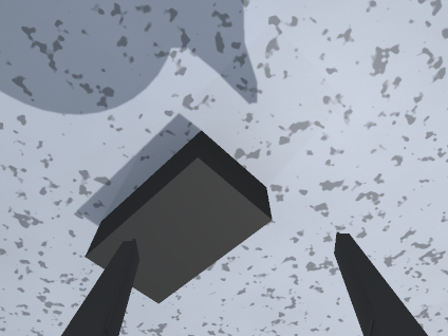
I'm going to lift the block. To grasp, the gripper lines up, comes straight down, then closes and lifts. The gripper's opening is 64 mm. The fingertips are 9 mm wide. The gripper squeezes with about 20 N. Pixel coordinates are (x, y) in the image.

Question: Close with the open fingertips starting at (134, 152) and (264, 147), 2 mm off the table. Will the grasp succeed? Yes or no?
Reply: No
